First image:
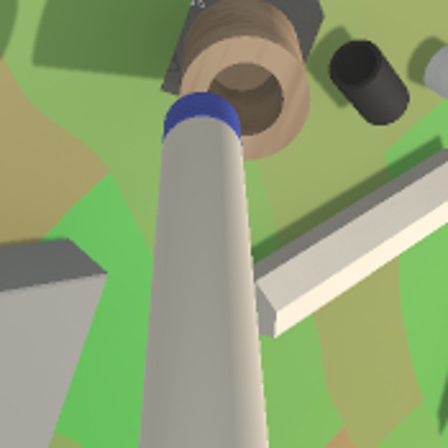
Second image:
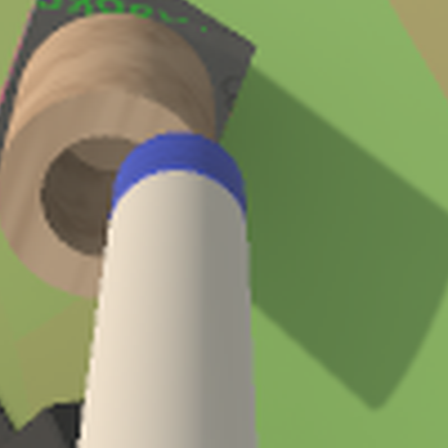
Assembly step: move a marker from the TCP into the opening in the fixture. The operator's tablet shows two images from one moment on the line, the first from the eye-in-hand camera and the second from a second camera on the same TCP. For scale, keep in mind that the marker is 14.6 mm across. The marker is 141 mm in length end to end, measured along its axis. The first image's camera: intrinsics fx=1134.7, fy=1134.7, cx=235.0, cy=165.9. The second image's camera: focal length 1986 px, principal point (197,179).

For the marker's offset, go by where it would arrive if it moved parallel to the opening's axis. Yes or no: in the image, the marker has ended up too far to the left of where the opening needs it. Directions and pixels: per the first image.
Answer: Yes
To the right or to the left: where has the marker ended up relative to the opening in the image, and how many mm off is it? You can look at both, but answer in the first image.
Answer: To the left, 8.5 mm
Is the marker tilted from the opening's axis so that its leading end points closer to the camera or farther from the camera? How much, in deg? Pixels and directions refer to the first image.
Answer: 1° closer
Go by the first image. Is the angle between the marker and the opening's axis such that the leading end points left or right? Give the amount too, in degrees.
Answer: 1° left
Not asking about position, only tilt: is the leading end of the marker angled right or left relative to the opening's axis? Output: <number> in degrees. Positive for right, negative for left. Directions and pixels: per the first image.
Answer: -1
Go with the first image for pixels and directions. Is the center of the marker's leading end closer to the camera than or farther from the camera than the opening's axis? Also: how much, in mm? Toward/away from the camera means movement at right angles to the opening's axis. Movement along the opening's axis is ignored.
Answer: 3.0 mm farther
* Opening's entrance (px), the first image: (245,99)
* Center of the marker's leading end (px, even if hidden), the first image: (201,125)
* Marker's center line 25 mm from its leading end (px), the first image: (202,178)
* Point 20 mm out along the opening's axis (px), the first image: (247,135)
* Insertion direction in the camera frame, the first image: [-0.02, -0.37, 0.93]
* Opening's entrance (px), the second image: (106,197)
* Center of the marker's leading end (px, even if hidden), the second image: (179,191)
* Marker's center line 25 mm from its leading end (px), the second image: (176,275)
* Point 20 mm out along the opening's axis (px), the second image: (99,265)
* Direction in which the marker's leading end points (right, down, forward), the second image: [0.01, -0.33, 0.94]
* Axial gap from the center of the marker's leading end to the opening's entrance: 6.2 mm
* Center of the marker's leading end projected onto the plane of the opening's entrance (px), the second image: (180,172)
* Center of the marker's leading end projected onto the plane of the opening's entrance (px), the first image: (202,115)
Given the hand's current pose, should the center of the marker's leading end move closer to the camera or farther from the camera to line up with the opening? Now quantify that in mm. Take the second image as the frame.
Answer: 3.6 mm farther
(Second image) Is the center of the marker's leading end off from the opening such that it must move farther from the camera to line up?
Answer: Yes
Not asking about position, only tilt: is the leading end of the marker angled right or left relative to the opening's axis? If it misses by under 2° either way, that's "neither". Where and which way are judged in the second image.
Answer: neither
